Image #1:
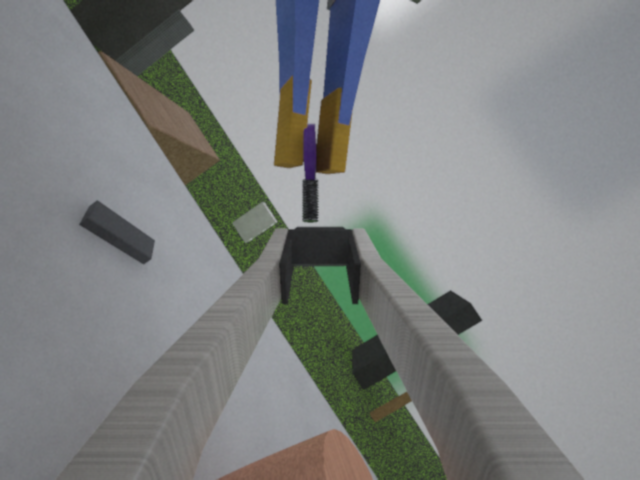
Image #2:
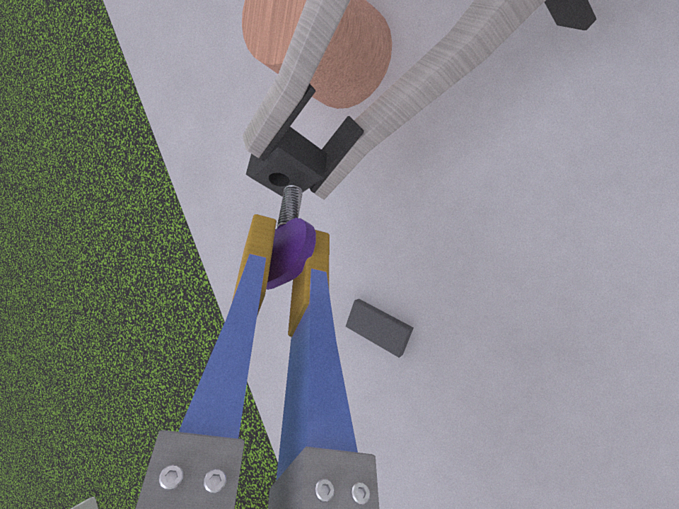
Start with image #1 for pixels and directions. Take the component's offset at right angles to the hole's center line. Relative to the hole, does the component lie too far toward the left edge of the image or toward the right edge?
It lies too far toward the left edge.

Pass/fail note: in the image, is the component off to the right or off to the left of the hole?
Off to the left

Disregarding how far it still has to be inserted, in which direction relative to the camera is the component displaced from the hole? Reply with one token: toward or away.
toward

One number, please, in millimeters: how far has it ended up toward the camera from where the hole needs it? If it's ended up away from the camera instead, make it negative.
+3 mm

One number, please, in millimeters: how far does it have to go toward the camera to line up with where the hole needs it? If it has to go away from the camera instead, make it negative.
-3 mm
